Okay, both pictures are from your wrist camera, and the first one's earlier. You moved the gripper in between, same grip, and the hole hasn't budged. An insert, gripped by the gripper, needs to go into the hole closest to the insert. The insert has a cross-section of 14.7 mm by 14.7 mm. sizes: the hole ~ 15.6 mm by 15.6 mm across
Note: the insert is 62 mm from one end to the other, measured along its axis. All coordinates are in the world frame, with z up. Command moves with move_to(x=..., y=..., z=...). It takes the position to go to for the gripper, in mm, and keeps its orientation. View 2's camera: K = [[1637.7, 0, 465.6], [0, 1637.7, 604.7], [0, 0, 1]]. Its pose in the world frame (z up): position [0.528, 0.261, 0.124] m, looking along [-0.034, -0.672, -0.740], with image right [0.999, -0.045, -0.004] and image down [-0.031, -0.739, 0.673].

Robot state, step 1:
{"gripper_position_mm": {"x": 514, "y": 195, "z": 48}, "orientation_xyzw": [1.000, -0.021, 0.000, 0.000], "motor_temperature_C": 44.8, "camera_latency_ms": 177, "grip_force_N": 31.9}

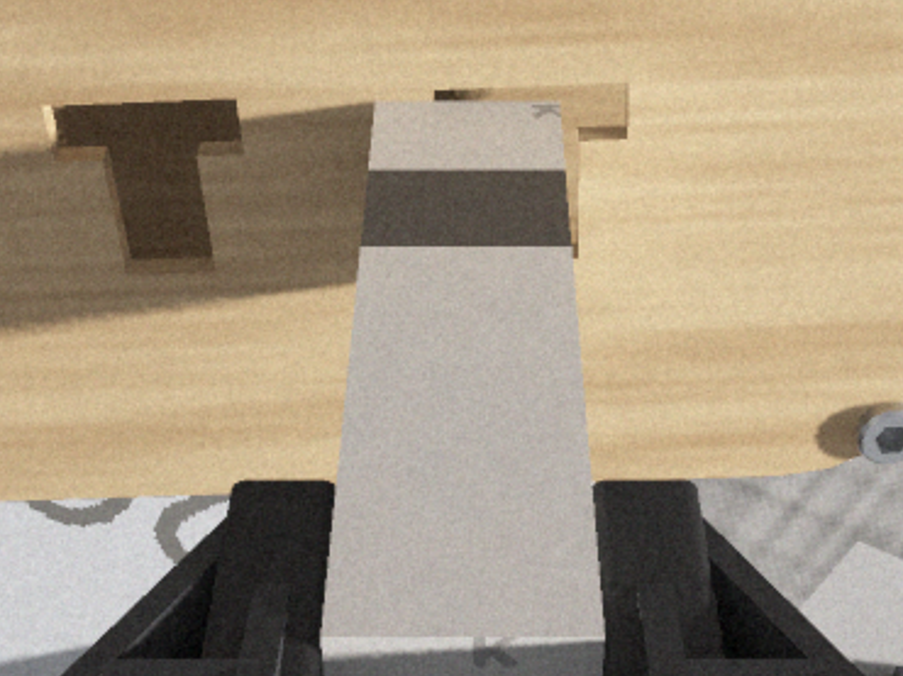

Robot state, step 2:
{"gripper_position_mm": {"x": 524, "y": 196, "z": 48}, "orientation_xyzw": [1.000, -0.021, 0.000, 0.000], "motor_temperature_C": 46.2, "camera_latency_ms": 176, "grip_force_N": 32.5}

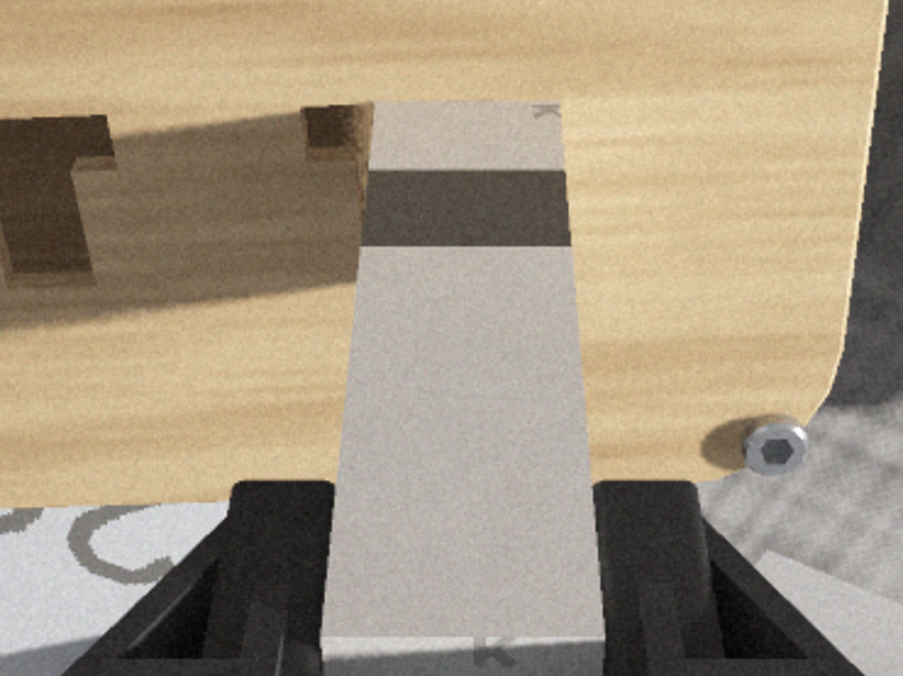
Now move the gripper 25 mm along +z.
move_to(x=524, y=196, z=73)
